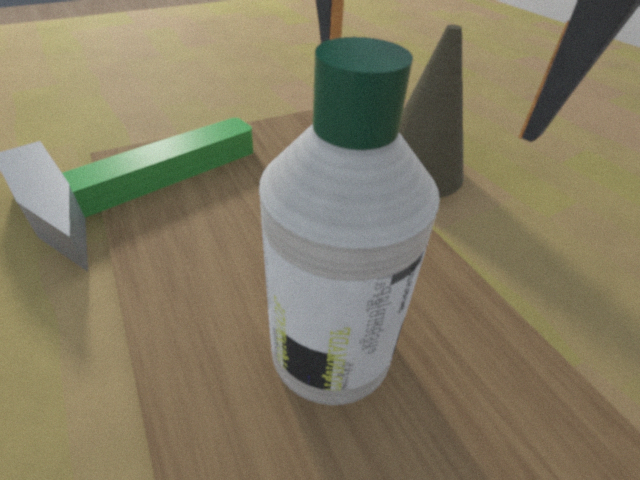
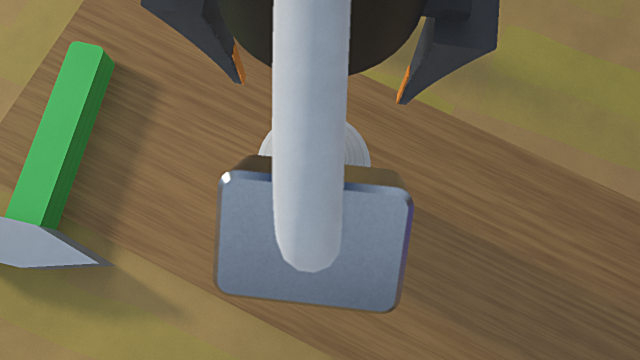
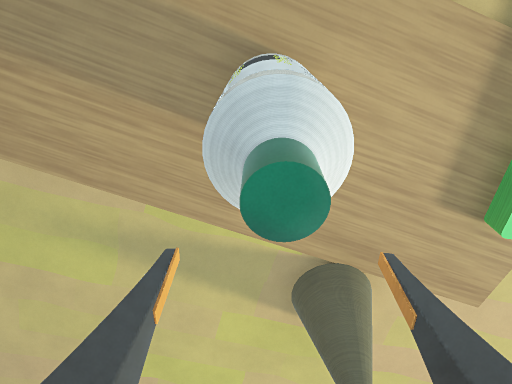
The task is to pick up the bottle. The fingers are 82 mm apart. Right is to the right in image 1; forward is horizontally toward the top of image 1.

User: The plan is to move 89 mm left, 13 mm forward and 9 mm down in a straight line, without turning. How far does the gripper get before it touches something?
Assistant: About 38 mm
